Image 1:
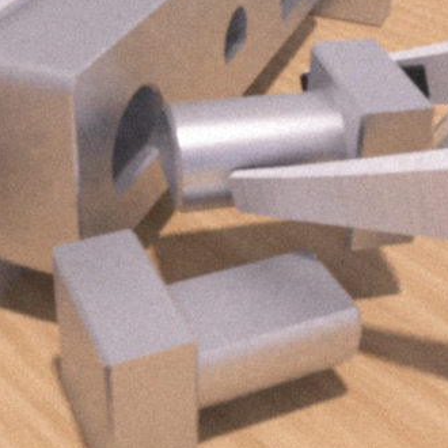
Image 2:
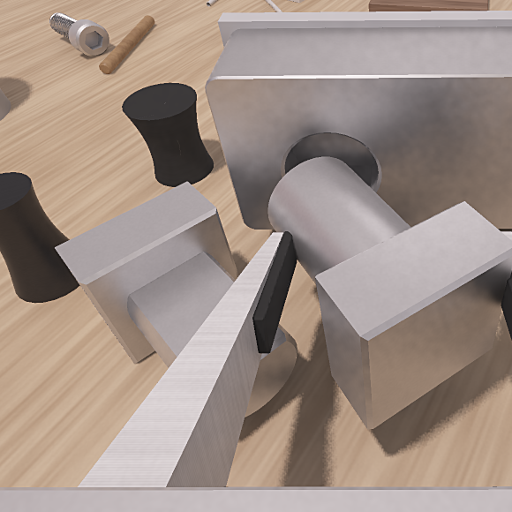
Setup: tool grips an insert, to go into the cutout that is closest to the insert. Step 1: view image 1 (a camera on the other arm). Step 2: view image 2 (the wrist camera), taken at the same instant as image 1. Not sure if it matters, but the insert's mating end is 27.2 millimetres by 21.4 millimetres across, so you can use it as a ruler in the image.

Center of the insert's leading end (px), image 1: (167, 161)
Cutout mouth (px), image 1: (139, 142)
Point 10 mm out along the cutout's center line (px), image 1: (177, 150)
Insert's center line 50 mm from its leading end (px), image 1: (363, 140)
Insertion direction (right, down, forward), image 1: [-0.94, -0.20, 0.27]
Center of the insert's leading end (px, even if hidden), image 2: (310, 196)
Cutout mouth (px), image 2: (331, 174)
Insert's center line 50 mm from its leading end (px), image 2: (416, 317)
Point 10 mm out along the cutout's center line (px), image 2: (328, 196)
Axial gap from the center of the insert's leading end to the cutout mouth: 0.0097 m
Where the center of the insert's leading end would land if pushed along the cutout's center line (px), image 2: (314, 175)
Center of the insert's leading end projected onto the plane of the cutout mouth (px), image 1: (130, 152)
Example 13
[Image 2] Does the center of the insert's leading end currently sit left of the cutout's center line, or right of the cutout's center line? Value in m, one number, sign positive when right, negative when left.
-0.0050
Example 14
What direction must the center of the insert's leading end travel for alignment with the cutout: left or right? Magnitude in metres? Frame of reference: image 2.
Right, 0.0050 m
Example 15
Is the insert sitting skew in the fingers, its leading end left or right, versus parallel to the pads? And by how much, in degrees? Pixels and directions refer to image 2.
Left, 35°
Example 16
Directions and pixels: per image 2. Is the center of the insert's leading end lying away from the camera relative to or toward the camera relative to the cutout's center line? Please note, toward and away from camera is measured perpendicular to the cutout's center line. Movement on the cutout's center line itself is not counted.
Away
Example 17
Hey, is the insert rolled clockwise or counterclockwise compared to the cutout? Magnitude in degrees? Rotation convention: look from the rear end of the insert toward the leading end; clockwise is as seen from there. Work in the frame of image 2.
0°
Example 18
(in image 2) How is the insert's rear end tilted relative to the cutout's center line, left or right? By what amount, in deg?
Right, 34°
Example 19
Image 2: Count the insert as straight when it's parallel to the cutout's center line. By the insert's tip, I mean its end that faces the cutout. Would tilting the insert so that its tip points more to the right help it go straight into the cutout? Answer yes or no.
yes
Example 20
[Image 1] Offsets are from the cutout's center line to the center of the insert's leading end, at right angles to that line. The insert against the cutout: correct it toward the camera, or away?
away
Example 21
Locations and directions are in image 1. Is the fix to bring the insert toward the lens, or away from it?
Away from the lens, 4.2 mm.
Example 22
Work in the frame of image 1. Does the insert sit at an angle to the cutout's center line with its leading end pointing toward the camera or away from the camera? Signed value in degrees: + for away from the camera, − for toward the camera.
-30
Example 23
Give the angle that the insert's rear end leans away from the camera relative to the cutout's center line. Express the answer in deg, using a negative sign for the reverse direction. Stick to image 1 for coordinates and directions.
30
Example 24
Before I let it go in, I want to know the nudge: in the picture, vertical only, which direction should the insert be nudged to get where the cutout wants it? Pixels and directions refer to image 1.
Up
